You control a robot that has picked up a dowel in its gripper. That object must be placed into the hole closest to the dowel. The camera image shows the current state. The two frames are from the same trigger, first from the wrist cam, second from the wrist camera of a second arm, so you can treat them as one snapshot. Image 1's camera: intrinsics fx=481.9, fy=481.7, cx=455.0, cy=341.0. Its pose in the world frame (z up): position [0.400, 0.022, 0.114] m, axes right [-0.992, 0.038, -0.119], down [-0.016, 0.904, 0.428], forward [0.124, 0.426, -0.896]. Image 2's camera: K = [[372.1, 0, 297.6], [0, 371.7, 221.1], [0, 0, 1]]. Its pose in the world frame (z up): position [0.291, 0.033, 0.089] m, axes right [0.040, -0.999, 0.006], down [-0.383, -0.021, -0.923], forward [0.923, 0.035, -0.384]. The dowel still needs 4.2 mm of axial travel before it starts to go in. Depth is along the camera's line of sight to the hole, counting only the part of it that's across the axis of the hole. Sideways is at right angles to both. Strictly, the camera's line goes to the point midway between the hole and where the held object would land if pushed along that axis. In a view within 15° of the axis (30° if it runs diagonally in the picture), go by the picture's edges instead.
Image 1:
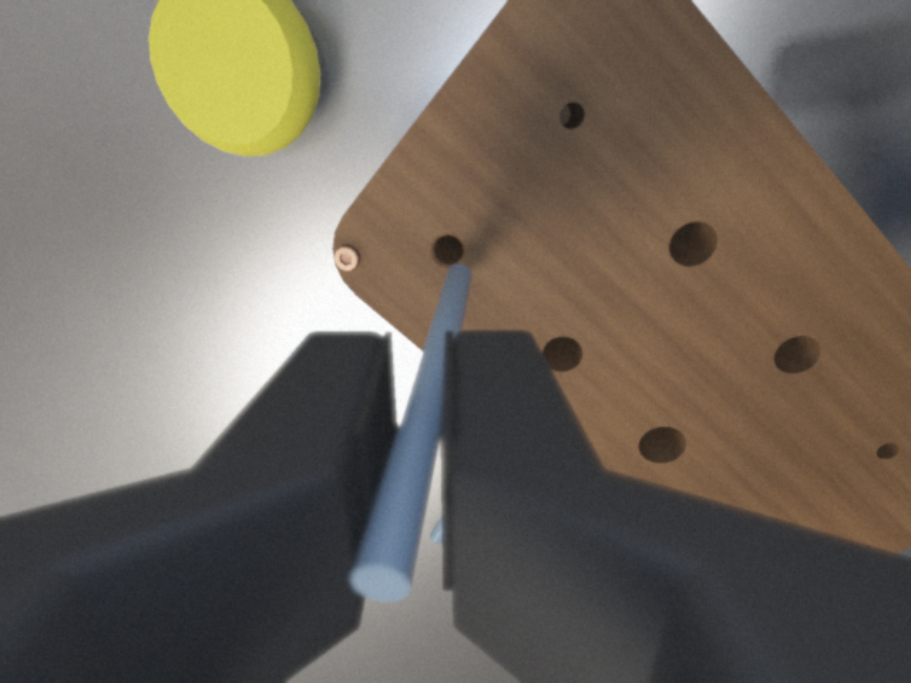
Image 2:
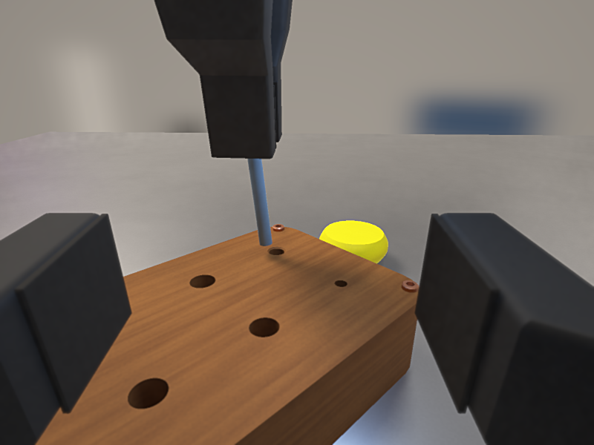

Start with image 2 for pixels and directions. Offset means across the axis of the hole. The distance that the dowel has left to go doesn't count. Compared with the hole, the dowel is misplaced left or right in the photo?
Left
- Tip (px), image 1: [459, 275]
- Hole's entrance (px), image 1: [448, 250]
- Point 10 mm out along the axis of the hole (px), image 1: [440, 266]
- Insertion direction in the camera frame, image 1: [0.12, -0.43, 0.90]
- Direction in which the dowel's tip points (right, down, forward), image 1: [0.11, -0.51, 0.85]
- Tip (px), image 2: [265, 243]
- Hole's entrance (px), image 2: [276, 250]
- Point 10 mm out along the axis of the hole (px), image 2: [276, 225]
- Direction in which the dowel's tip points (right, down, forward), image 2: [0.09, 0.92, 0.38]
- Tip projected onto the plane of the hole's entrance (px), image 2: [266, 253]
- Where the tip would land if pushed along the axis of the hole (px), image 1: [462, 269]

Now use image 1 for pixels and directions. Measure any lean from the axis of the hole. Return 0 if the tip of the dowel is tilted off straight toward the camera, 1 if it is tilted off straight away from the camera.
0

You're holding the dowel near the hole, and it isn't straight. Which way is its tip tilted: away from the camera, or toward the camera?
toward
